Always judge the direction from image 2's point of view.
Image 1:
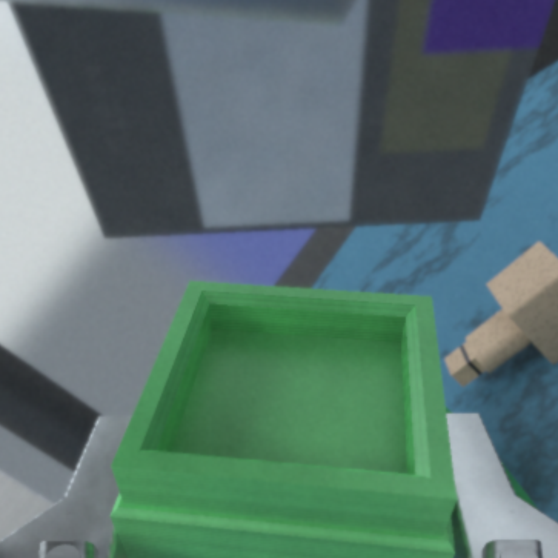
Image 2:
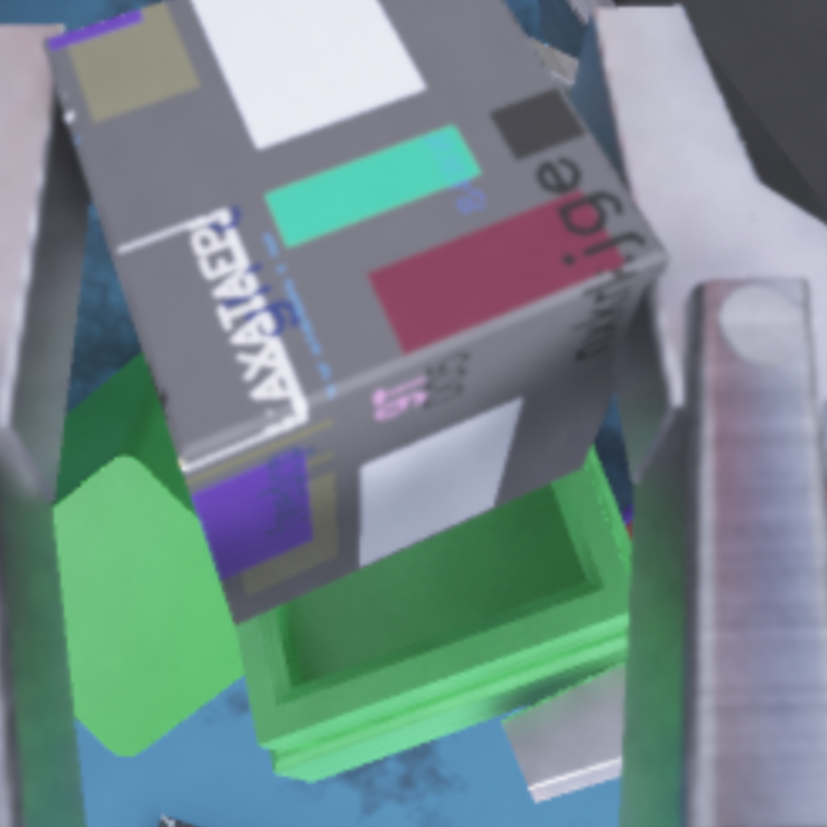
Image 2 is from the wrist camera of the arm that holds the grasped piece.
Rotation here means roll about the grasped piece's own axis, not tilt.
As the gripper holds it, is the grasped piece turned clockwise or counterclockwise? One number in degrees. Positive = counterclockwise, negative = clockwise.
21
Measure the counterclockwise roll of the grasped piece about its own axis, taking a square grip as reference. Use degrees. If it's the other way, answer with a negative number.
21
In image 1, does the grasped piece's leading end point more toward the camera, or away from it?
away
